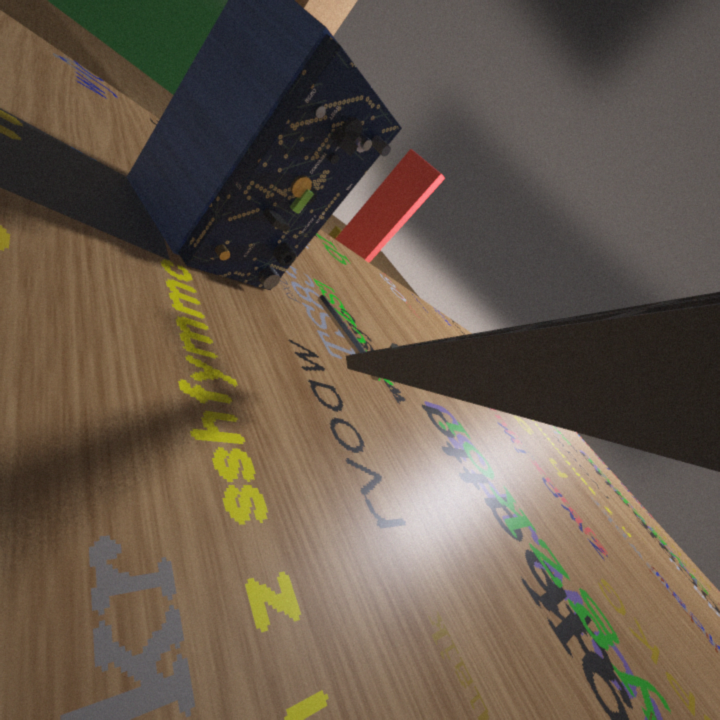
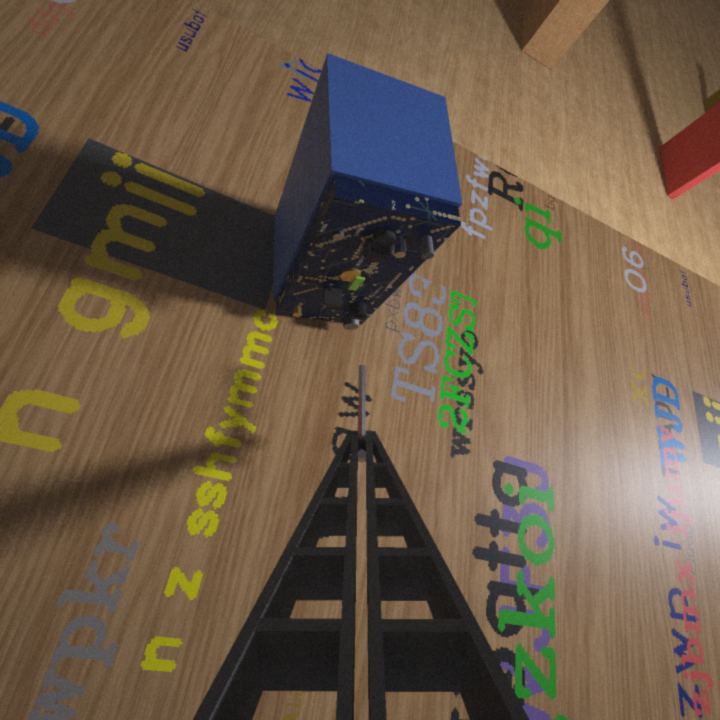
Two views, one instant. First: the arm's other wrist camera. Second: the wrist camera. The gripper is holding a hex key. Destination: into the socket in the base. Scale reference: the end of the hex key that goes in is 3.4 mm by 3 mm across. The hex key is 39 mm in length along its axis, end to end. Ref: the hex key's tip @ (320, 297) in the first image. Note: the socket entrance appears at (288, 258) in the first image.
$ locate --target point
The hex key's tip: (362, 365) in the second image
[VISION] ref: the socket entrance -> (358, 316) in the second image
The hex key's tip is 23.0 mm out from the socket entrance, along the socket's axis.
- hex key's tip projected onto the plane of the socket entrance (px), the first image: (289, 257)
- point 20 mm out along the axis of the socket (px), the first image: (314, 293)
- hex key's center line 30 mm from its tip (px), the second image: (361, 438)
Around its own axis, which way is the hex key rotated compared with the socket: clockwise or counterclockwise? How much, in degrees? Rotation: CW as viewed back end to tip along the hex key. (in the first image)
Can't tell exactly from this view: probably between 2.0° clockwise and 37.0° counterclockwise. I'd look again from closer, or from another side.
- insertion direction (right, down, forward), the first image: [-0.56, -0.74, 0.36]
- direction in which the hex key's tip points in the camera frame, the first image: [-0.53, -0.73, 0.42]
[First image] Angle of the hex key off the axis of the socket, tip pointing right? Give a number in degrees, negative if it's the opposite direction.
+1.0
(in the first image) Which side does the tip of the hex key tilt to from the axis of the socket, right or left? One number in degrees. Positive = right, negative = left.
+1.0
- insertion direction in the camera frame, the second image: [-0.05, -0.95, 0.31]
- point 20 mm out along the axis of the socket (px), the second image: (360, 359)
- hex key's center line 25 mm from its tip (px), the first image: (356, 346)
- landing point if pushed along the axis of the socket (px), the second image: (359, 315)
